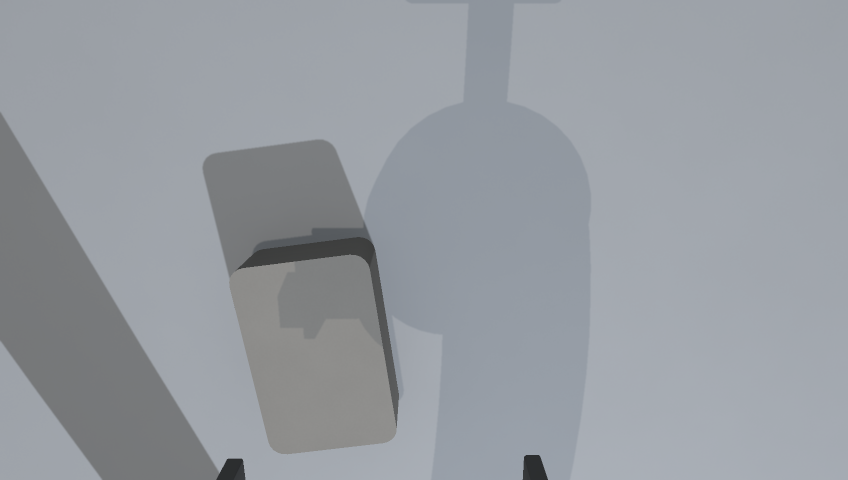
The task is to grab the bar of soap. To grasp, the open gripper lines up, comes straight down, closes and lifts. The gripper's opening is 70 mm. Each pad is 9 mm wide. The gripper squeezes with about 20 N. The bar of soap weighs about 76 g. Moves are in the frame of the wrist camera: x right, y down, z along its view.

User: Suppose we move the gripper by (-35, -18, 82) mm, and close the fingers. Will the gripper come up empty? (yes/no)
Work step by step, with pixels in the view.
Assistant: Open fingertips: (231, 339) and (400, 337)
Their height above the table: 5 mm
Way in: clear.
The fingers overlap it by 19 mm from their tips.
Width at the pads: 52 mm
Once gripped, the pads press on it about 5° from head-on.
Weight: about 76 g
Center of mass: (322, 345), 2 mm horizontally from the middle of where it's gripped
The pads can hold that.
Answer: no
